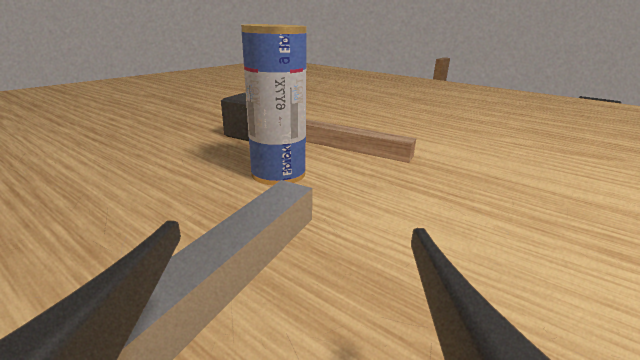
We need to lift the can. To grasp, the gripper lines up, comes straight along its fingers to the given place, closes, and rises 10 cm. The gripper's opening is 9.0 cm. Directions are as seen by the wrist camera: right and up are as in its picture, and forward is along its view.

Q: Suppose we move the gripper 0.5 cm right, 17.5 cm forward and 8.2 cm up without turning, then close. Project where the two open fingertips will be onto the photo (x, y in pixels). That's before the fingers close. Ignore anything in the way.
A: (265, 109) and (365, 112)

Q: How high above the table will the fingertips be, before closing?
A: 6.5 cm

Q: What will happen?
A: A finger hits the can on the way in.

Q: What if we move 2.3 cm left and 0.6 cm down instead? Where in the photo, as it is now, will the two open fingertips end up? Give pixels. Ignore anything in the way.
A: (120, 243) and (352, 250)

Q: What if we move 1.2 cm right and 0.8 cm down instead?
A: (211, 249) and (443, 256)

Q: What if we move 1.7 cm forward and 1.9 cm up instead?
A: (195, 179) and (401, 185)

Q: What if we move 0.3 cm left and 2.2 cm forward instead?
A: (192, 222) and (391, 228)

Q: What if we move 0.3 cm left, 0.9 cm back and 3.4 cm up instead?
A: (162, 139) and (411, 146)

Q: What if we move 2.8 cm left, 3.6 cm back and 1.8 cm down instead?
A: (29, 310) and (348, 319)

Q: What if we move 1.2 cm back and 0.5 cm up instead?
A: (165, 220) and (421, 228)
